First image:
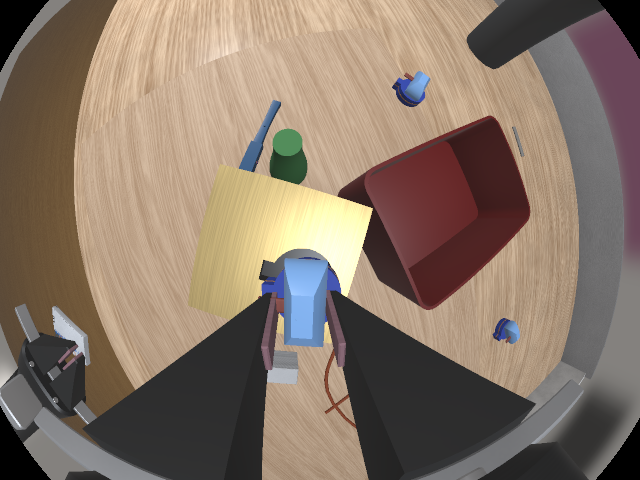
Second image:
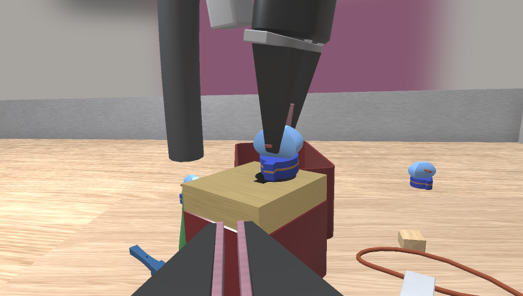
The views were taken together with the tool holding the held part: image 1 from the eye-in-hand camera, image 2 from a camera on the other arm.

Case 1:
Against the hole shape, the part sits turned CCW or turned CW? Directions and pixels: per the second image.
CCW
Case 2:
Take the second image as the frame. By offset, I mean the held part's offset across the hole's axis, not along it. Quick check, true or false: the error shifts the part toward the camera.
False
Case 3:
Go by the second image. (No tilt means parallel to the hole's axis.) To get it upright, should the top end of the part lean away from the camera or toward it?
away
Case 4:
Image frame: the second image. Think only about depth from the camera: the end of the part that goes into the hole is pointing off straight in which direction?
Away from the camera
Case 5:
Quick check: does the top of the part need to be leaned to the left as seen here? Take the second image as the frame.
No.
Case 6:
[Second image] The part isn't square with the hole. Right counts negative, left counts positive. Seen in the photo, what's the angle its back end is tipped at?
2°
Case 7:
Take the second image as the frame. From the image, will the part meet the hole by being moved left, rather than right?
Yes
